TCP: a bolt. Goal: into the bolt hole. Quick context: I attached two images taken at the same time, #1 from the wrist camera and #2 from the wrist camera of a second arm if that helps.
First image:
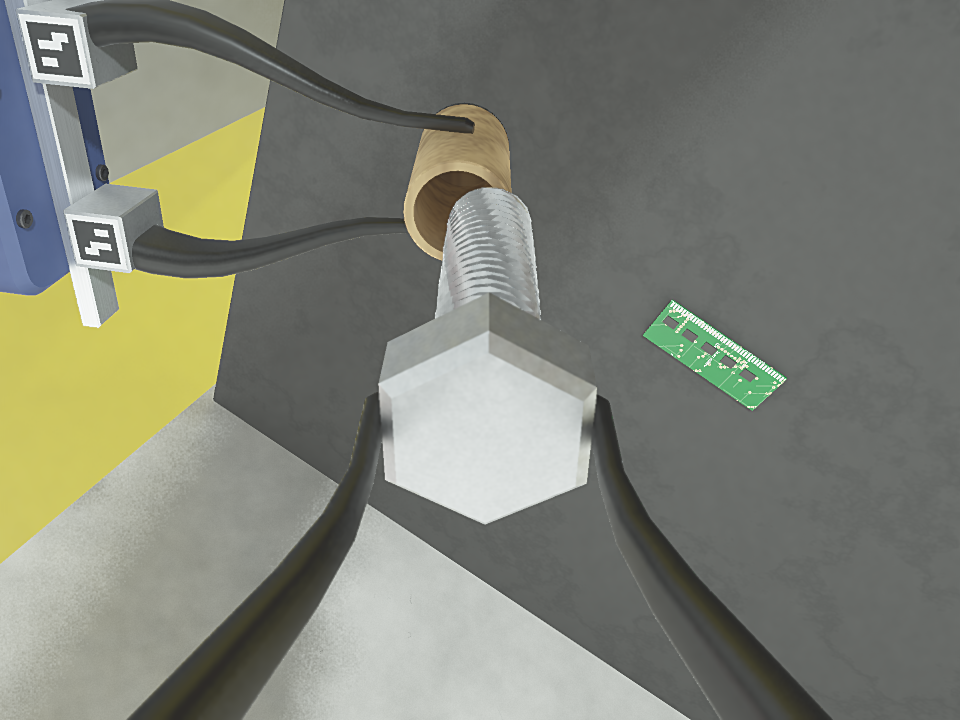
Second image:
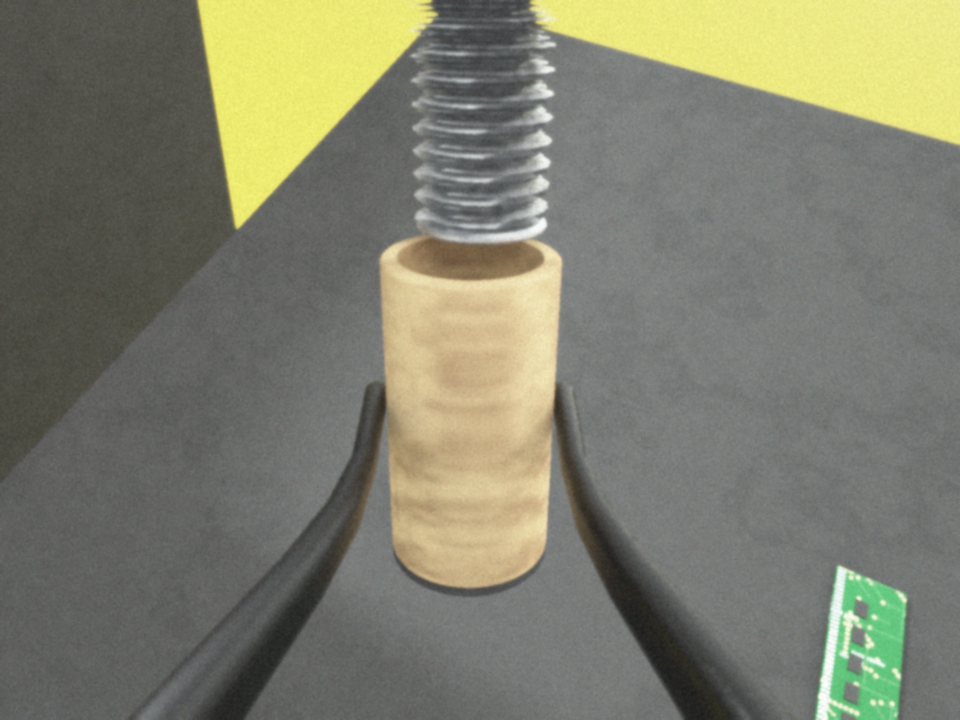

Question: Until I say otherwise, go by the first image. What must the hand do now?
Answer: Shift the bolt 7 mm left and 2 mm toward the camera. Then slide it straight in.
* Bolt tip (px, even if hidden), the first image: x=489, y=225
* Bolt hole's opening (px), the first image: x=458, y=214
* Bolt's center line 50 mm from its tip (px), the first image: x=487, y=333
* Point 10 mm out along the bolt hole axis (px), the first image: x=456, y=231
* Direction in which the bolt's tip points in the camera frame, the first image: [0.01, -0.53, 0.85]
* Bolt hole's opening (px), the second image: x=470, y=256
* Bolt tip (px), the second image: x=481, y=227
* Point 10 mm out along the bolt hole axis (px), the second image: x=471, y=185
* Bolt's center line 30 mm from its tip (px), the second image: x=483, y=8
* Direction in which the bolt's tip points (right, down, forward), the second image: [-0.01, 0.90, 0.43]
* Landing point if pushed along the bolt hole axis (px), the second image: x=481, y=240
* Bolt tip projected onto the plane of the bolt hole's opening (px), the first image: x=489, y=222
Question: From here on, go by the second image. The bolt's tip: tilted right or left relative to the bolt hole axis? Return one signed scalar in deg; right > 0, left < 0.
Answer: 0.0
